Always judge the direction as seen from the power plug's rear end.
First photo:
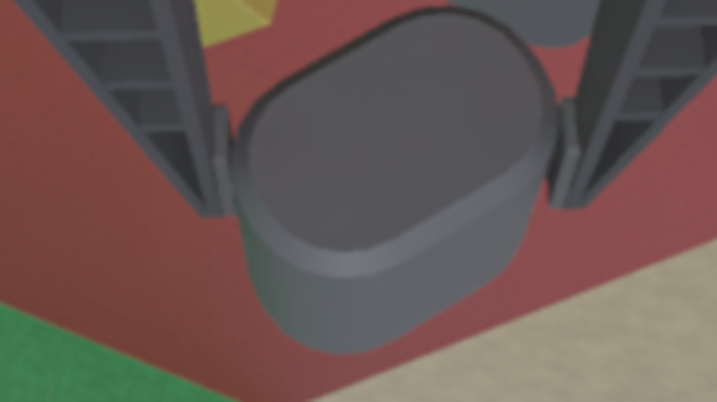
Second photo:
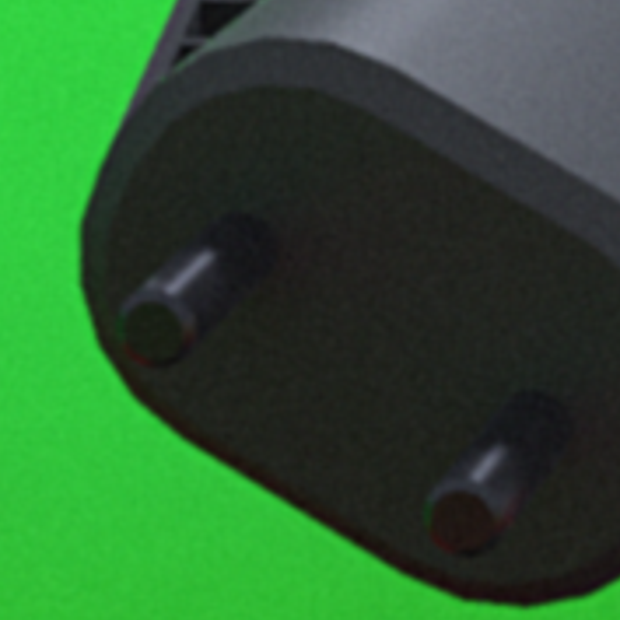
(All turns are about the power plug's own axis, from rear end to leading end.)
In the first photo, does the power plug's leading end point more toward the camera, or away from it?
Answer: away
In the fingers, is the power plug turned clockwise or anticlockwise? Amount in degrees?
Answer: anticlockwise, 31°
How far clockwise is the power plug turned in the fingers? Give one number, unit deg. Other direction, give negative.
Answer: -31
